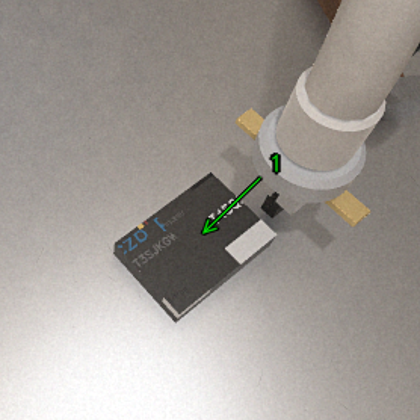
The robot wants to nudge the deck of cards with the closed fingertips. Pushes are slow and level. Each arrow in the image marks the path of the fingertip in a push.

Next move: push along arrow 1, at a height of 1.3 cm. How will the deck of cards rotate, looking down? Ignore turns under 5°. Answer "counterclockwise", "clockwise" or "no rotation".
no rotation
